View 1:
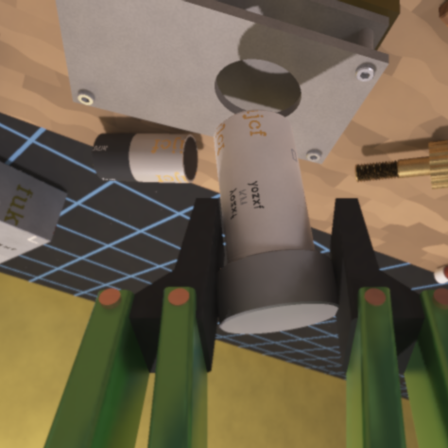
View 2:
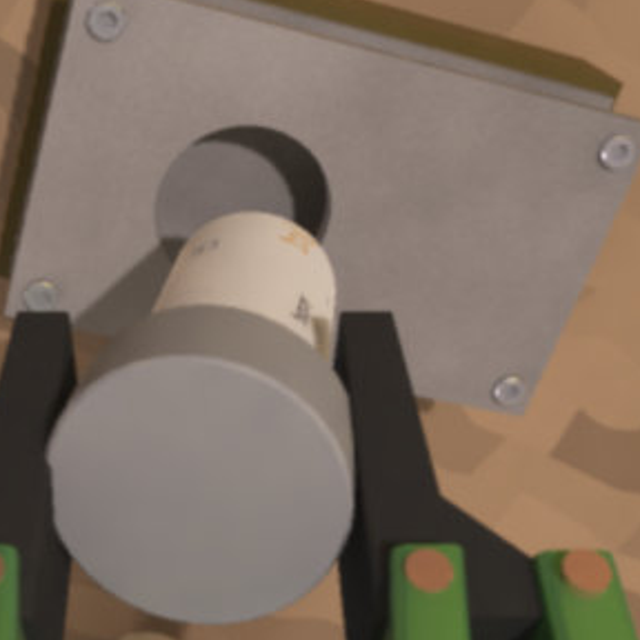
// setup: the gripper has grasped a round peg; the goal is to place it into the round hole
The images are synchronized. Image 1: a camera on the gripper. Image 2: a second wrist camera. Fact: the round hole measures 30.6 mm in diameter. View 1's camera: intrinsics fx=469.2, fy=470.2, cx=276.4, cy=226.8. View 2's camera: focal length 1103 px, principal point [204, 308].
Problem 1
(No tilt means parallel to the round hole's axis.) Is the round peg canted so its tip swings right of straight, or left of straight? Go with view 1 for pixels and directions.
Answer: Left
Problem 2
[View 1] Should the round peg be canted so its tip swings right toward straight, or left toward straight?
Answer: Right
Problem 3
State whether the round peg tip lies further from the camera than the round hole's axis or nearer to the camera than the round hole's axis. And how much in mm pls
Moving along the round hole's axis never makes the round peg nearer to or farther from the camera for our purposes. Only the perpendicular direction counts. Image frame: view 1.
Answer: nearer, 4.5 mm
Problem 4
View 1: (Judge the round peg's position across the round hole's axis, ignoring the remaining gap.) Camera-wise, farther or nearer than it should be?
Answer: Nearer
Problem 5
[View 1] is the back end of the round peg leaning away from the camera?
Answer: yes
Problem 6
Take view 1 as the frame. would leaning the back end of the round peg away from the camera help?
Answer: no
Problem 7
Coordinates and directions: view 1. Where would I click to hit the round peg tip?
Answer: [252, 130]
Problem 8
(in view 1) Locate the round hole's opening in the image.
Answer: [257, 92]
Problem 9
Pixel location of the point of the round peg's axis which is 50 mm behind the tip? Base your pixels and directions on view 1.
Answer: [274, 278]
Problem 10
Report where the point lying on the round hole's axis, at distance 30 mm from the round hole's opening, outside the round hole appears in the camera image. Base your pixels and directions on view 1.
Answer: [246, 164]
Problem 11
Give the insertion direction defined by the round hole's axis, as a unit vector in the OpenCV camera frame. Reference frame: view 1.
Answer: [0.10, -0.89, 0.45]
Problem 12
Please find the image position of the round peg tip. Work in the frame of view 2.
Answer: [254, 285]
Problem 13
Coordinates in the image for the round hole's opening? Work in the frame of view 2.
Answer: [243, 212]
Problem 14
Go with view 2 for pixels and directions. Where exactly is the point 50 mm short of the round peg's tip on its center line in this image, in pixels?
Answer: [210, 443]
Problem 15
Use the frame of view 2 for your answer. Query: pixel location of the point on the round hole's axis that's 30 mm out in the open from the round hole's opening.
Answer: [270, 287]
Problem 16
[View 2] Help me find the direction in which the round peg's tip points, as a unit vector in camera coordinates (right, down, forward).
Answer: [0.14, -0.39, 0.91]
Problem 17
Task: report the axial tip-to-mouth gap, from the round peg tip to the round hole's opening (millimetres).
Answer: 19.7 mm
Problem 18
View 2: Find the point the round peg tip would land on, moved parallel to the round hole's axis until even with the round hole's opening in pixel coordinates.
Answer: [238, 236]
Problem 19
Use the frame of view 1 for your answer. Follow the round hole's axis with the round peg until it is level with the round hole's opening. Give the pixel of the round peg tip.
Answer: [259, 83]
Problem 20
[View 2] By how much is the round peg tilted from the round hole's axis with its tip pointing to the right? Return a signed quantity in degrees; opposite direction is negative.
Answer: +12
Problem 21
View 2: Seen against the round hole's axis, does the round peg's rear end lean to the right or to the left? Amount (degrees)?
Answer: left, 12°
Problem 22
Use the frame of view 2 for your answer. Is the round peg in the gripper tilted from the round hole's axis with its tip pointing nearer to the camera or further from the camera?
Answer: further
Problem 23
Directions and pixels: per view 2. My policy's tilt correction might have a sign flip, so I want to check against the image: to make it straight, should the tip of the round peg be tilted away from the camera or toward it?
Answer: The tip should be tilted toward the camera.
